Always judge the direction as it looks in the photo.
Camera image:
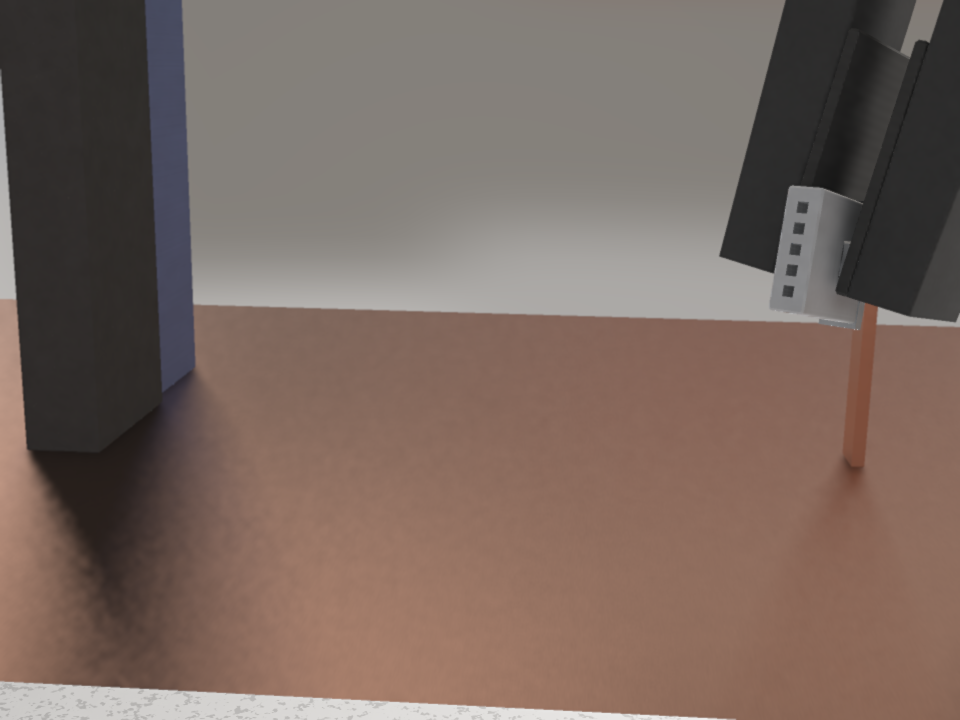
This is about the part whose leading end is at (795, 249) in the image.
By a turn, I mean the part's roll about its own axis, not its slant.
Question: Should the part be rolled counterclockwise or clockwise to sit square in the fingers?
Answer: Clockwise
